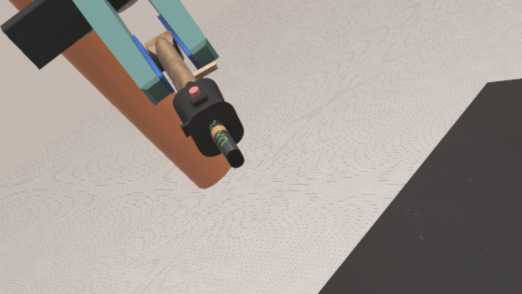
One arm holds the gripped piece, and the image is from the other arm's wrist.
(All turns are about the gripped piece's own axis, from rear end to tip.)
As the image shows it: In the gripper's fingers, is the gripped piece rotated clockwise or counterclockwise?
Clockwise
